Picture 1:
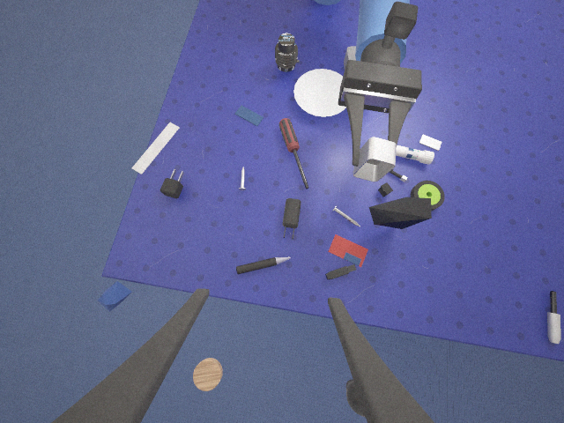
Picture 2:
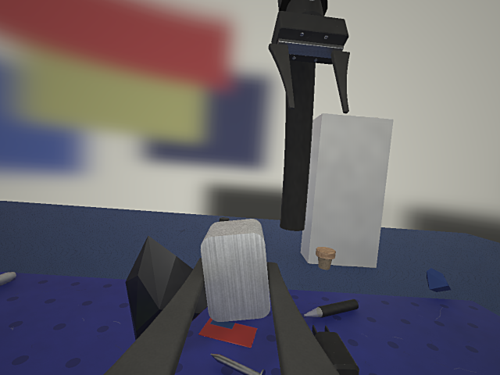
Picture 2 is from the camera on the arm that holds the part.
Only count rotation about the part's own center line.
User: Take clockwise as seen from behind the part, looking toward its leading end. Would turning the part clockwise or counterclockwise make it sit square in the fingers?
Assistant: clockwise

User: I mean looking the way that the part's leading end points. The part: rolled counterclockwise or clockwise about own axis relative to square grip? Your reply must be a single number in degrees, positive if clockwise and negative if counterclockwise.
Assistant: -9.6
